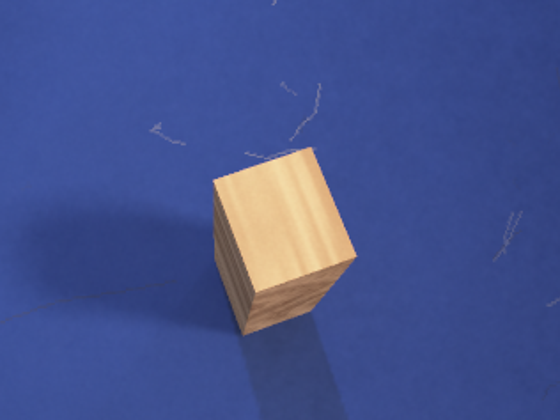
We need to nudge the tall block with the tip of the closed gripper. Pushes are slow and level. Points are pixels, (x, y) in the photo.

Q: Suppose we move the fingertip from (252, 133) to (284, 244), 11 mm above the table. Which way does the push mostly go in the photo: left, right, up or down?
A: down

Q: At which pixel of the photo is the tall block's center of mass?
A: (270, 257)

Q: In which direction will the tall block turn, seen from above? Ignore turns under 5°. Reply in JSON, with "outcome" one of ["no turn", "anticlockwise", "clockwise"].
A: {"outcome": "clockwise"}
